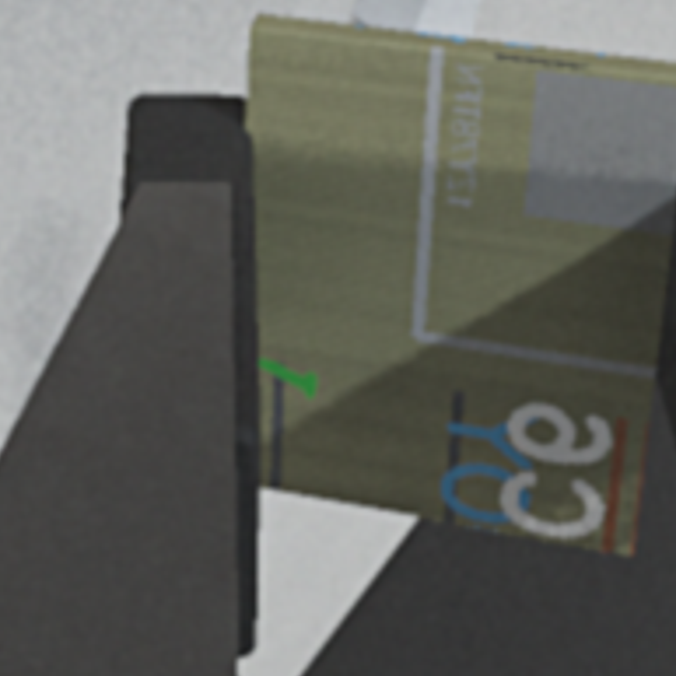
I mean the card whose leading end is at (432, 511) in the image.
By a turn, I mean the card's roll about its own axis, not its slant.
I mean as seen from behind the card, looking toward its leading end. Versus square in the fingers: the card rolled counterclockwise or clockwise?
clockwise
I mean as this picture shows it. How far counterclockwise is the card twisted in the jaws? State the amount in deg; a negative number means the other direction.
-13
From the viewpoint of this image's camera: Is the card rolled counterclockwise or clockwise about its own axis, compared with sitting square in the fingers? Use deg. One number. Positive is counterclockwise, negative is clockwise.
-13
